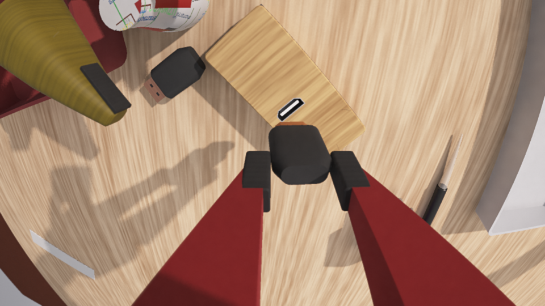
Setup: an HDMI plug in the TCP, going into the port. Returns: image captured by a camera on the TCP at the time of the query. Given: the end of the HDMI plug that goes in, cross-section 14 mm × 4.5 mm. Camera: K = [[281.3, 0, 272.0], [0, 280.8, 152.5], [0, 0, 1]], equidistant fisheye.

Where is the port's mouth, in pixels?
(289, 108)
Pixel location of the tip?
(291, 126)
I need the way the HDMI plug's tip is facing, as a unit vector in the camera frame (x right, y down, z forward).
[-0.06, -0.51, 0.86]
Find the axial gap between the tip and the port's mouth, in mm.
21.0 mm
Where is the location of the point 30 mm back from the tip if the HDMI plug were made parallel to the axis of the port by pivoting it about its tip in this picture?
(296, 159)
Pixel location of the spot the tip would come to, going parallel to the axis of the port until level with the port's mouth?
(288, 110)
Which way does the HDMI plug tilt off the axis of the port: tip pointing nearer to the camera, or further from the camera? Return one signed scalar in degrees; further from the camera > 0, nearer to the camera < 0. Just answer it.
-4
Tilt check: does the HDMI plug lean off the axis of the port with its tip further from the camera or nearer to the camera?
Nearer
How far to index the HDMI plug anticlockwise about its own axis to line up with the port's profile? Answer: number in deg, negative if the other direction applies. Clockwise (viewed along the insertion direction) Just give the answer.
+42
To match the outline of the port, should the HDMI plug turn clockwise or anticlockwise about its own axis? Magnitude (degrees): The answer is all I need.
Anticlockwise, 42 deg
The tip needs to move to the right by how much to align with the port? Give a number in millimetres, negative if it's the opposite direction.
+0.6
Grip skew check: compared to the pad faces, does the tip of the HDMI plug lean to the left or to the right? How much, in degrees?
Left, 4 deg
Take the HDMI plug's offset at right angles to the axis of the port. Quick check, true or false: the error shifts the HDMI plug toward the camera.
False
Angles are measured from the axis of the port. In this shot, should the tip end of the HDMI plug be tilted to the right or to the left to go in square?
It should be tilted to the right.
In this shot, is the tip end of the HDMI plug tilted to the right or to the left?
It's tilted to the left.
